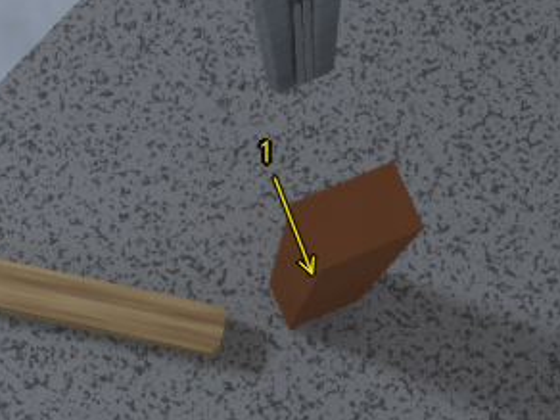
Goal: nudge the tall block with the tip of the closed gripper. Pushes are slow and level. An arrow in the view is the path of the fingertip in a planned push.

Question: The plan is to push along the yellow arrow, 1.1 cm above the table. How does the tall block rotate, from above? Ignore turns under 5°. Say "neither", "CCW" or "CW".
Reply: neither
